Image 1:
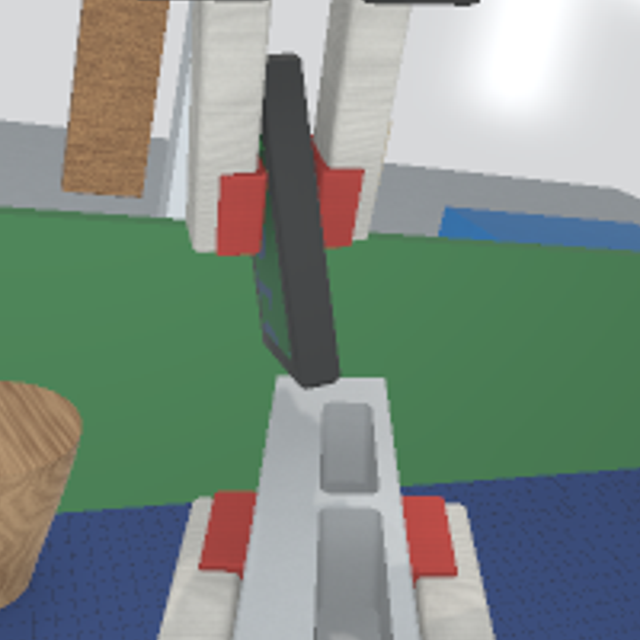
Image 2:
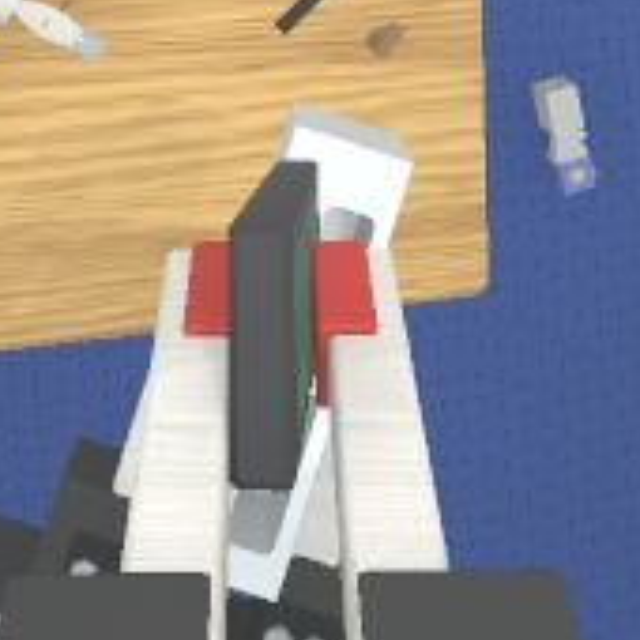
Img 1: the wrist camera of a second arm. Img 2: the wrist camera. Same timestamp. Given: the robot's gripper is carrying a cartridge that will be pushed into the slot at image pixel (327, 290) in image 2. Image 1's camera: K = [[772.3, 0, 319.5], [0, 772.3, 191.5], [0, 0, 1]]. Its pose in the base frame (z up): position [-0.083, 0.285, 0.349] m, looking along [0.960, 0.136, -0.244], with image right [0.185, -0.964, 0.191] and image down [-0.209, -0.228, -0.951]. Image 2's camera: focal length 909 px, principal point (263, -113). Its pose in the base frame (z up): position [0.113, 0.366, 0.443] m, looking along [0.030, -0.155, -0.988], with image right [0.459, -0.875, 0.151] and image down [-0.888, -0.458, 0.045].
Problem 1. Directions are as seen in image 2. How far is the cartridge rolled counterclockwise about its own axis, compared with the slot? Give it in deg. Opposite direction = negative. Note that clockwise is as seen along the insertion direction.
+19
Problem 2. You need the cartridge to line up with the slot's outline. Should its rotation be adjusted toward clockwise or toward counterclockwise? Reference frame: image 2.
It should be adjusted toward clockwise.
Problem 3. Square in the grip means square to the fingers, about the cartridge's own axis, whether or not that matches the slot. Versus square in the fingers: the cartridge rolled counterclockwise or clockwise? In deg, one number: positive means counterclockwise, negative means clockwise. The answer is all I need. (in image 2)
0
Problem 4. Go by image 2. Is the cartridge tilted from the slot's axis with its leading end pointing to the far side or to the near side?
Far side
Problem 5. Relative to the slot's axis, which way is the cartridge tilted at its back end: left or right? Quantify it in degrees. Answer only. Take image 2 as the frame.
Left, 5°
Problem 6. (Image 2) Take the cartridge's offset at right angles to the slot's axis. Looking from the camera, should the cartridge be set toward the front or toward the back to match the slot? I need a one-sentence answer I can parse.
It should be set toward the back.
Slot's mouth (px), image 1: (348, 443)
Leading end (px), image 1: (299, 364)
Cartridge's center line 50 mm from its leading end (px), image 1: (268, 121)
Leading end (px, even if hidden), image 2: (297, 244)
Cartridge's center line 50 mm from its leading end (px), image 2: (270, 325)
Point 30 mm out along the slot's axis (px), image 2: (338, 362)
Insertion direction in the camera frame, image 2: [0.01, 0.04, 1.00]
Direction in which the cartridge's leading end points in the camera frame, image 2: [0.11, 0.16, 0.98]
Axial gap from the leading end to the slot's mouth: 11.5 mm
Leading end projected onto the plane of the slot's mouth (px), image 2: (296, 224)
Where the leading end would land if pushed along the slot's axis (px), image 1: (299, 415)
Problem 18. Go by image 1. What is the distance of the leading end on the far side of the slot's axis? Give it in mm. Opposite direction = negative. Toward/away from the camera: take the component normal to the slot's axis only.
+10.7
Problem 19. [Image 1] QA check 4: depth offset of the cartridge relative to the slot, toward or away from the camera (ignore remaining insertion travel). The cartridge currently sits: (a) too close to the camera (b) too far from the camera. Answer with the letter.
b
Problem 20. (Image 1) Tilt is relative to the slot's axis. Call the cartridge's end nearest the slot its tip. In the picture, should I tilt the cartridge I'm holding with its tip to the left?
Yes
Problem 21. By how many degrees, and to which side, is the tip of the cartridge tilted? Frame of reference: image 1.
8° to the right
